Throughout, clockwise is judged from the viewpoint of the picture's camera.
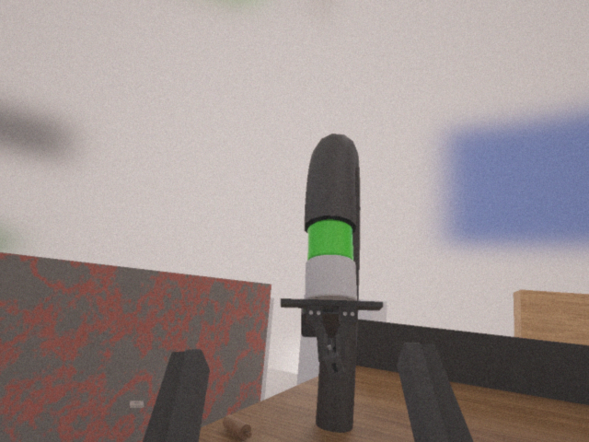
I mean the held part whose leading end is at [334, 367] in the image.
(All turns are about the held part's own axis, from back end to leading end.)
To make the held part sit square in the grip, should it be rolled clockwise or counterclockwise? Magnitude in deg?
clockwise, 22 degrees

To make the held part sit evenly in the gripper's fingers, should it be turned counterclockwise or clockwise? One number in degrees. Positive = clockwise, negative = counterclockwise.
22
